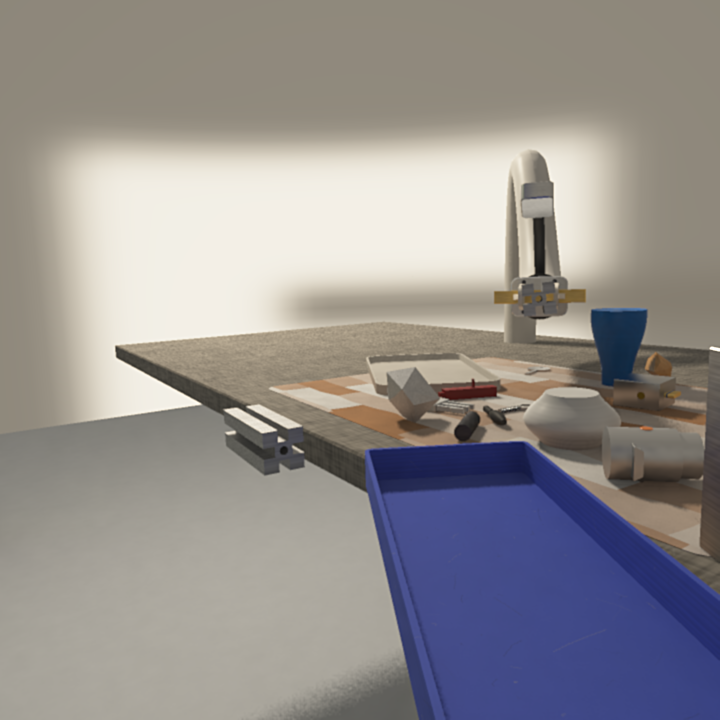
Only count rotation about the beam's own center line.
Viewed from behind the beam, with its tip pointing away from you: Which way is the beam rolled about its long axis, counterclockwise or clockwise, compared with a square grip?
clockwise
